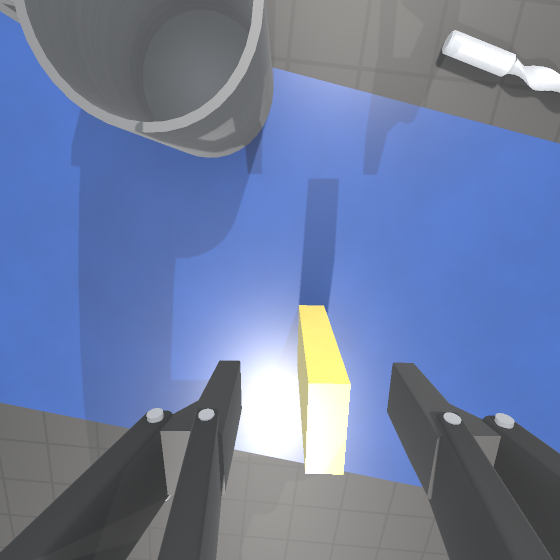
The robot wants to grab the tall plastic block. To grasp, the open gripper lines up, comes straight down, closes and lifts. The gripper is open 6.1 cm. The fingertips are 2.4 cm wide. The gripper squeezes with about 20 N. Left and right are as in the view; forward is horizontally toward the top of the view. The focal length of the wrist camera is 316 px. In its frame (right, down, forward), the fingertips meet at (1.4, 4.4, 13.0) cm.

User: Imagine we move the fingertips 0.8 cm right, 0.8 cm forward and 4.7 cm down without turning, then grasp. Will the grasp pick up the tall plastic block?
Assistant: No.

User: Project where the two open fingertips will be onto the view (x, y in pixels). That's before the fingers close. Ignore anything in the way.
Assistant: (266, 322) and (378, 323)

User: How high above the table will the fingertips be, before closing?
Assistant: 6.2 cm

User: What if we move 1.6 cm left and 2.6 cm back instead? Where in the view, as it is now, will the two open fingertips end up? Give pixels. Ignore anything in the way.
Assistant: (206, 438) and (346, 440)

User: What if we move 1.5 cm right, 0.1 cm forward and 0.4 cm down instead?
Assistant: (277, 378) and (421, 380)
